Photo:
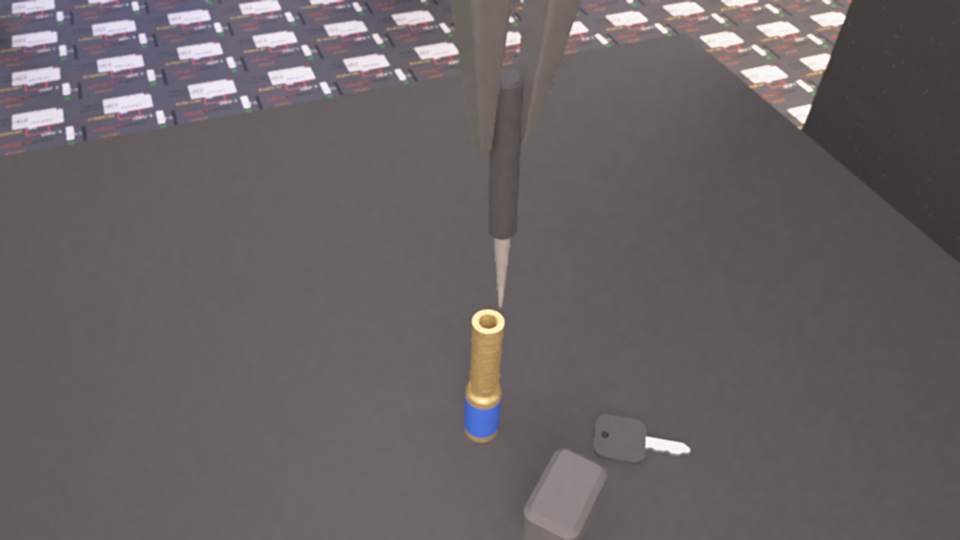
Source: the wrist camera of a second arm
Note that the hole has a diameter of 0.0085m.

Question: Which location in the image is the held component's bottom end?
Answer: (500, 306)
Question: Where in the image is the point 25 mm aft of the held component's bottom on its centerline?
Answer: (501, 263)
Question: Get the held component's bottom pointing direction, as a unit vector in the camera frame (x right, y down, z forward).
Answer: [0.00, 0.67, 0.74]
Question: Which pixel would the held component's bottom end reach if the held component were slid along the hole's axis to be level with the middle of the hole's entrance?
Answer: (498, 327)
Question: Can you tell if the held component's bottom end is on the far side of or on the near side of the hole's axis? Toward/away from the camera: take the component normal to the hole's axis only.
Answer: Near side
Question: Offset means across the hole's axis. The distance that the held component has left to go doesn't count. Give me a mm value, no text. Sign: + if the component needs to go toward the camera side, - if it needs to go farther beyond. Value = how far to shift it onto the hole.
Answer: -2.6
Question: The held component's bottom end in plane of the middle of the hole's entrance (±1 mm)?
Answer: No
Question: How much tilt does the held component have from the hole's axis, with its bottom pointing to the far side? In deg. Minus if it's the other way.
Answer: 3
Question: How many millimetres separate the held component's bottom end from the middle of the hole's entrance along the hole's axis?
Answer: 12.5 mm
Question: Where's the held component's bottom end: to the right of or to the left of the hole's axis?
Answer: Right
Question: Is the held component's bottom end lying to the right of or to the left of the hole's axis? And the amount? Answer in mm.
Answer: 4.5 mm right
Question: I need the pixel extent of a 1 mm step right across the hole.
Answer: 2.4
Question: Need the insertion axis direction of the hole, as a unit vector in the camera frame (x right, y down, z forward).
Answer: [-0.04, 0.71, 0.70]
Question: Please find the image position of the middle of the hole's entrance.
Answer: (488, 321)
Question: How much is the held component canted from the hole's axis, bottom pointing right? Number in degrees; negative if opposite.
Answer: 2
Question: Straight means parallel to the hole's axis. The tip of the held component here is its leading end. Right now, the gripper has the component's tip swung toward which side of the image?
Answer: Right
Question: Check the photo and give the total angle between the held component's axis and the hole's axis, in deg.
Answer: 4
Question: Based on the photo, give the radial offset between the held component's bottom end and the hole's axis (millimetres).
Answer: 5.1
